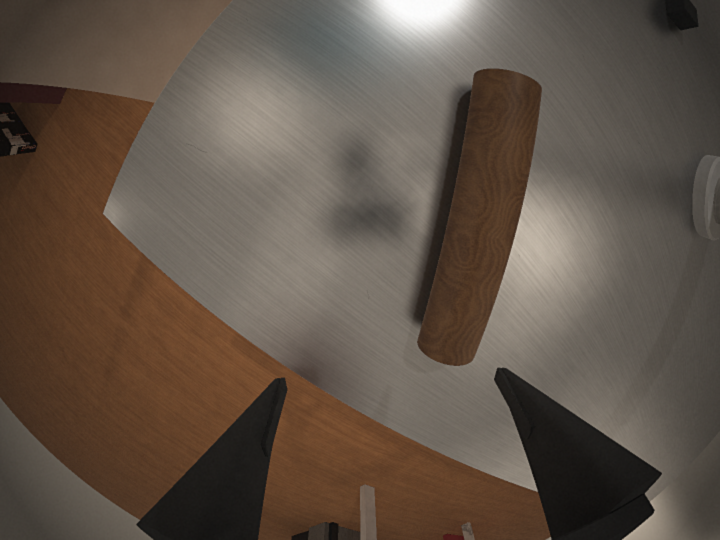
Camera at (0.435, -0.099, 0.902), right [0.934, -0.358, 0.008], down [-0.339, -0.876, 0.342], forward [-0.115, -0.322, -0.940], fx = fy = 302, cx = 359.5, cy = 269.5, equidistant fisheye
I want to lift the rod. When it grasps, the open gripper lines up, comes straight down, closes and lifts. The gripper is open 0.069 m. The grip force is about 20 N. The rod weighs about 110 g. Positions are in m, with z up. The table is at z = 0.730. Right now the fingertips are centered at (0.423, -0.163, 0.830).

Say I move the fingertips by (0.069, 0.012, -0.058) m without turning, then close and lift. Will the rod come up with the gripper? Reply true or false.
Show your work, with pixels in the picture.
Open fingertips: (440, 232) and (561, 234)
Their height above the table: 0.042 m
Way in: clear.
Between the pads: nothing. They close 0.004 m short of it.
Answer: false

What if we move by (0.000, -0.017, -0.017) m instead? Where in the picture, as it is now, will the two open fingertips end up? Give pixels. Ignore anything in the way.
(315, 386) and (484, 376)

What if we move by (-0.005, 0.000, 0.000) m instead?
(274, 386) and (482, 378)

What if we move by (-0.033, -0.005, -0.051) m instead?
(255, 337) and (393, 336)

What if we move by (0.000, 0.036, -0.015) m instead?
(246, 270) and (461, 265)

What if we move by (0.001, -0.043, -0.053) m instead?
(344, 374) and (469, 367)

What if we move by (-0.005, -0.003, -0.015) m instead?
(286, 365) and (470, 359)

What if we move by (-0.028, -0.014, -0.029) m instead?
(260, 377) and (414, 377)

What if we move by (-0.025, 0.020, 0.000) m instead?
(195, 353) and (409, 356)
